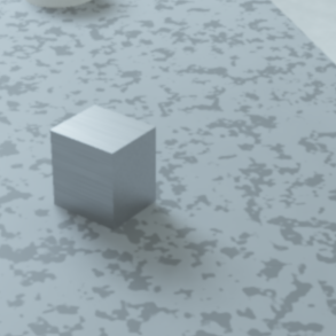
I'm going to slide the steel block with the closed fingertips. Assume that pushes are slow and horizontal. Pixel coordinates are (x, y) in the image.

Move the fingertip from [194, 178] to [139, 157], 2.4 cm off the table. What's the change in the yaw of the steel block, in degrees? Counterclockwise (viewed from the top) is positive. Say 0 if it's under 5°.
13
